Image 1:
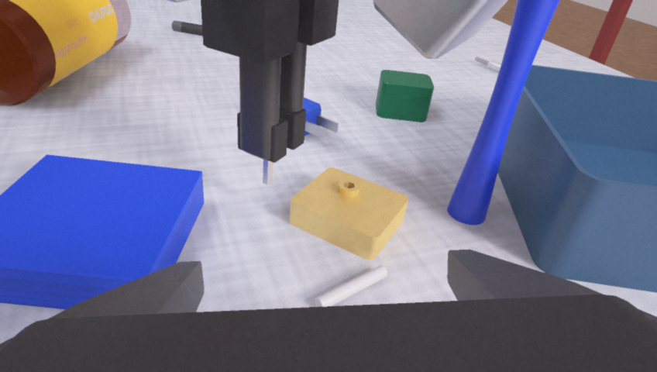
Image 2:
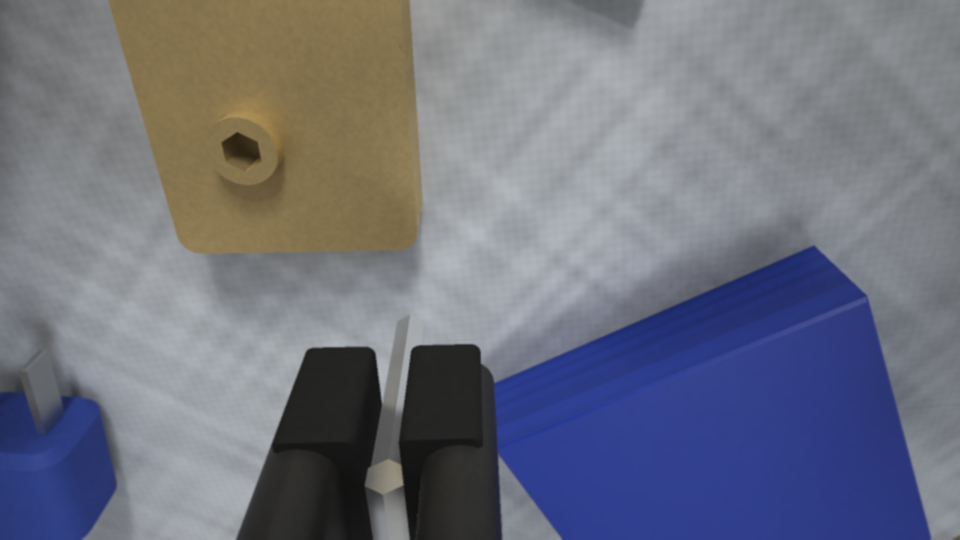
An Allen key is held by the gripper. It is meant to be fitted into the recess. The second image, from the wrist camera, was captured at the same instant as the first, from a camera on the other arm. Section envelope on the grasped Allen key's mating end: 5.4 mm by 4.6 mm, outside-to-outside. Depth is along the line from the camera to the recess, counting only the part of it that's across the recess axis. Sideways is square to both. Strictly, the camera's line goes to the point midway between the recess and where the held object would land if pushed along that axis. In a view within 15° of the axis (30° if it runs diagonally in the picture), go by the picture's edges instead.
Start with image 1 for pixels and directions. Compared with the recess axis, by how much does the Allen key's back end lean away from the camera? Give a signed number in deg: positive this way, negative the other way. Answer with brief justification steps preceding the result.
Tip at (267, 182)
10 mm back along its center line: (268, 164)
If it were straight, that would be at (268, 164)
The difference has a component of 0.0 px away from the camera
At about 1.15 px/mm, that's 0.0 / 1.15 = 0.0 mm
Its back end leans asin(0.0 / 10) = 0° that way
So: 0
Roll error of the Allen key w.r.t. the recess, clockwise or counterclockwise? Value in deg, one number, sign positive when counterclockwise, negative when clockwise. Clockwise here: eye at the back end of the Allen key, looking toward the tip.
0
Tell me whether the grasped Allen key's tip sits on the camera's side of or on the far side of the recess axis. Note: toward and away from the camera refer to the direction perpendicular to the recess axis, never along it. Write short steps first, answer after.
Image 1: tip at (267, 182), recess at (349, 185)
Image 2: tip at (411, 326), recess at (241, 152)
Let g be the gap along the axis, d the offset away from image 1's camera, and s the offset to the right in image 1
s ≈ -38.7 mm
In image 1 it looks -4.4 mm out along the axis: 0.84 g + 0.54 d + 0.06 s = -4.4
In image 2 it looks 3.3 mm out along the axis: 0.46 g + 0.87 d - 0.18 s = 3.3
Solving: g = 0.4 mm, d = -4.4 mm
So: camera's side
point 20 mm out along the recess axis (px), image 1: (354, 149)
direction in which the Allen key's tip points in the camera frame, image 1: [-0.10, 0.83, 0.55]
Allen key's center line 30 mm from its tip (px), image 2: (392, 461)
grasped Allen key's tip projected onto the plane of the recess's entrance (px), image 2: (411, 325)
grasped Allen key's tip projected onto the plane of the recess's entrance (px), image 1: (267, 182)
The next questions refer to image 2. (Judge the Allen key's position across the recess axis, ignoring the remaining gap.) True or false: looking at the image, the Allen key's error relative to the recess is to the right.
True
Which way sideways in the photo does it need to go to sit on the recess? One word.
left
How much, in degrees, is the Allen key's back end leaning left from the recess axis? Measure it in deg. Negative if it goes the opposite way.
0
